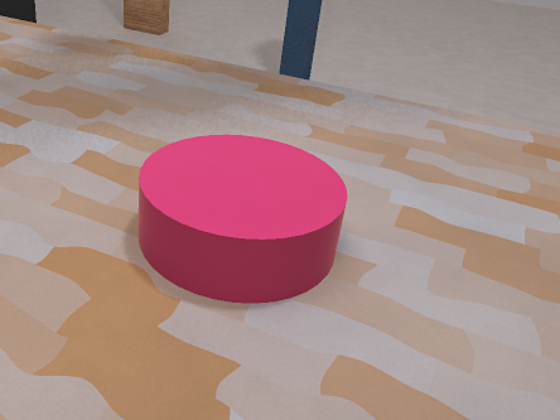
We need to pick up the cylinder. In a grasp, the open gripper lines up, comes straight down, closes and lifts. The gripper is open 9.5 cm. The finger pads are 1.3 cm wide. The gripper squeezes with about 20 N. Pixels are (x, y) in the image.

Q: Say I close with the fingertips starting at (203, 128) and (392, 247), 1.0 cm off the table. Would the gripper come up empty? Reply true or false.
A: true
